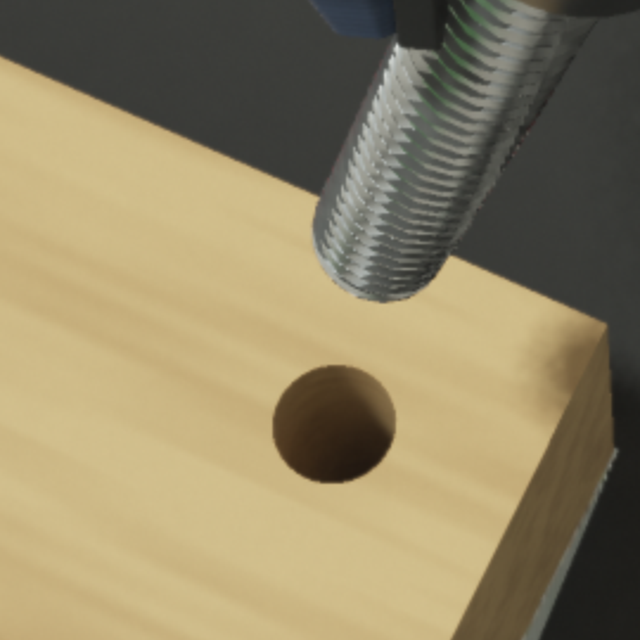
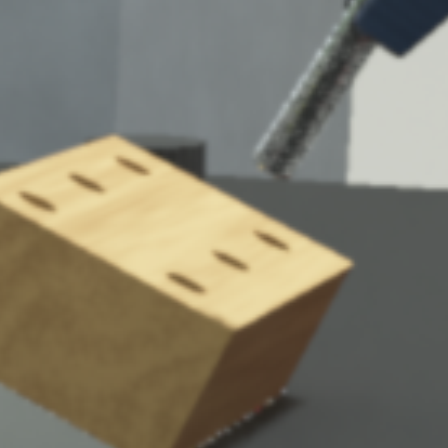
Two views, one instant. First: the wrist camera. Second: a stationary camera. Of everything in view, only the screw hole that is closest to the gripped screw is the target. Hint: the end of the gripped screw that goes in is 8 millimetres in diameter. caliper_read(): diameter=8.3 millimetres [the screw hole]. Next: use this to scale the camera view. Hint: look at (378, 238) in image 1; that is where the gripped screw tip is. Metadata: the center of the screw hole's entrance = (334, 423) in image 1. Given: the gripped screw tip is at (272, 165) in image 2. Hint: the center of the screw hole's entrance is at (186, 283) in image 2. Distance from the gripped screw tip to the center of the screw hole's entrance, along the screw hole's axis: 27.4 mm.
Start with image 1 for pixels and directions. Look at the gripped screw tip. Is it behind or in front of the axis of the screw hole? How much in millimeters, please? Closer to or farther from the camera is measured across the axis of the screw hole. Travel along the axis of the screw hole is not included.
Behind, 0.4 mm
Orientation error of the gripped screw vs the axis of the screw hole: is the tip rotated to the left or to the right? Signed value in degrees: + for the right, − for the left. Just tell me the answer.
-16
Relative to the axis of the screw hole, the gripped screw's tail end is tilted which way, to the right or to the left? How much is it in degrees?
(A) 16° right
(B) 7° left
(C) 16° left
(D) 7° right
A
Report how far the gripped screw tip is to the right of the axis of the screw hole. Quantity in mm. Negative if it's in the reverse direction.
6.2
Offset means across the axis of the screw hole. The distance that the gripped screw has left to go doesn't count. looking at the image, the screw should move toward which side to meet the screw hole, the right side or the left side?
the left side
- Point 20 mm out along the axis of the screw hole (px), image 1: (293, 324)
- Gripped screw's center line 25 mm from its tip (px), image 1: (479, 51)
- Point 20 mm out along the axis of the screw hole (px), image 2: (236, 187)
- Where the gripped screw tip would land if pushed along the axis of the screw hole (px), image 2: (202, 298)
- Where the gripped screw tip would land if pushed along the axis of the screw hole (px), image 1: (420, 387)
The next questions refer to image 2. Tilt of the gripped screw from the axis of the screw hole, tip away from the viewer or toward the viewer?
Away
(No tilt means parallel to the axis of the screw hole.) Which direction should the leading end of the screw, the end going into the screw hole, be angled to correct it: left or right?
right
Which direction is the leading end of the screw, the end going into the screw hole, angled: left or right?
left
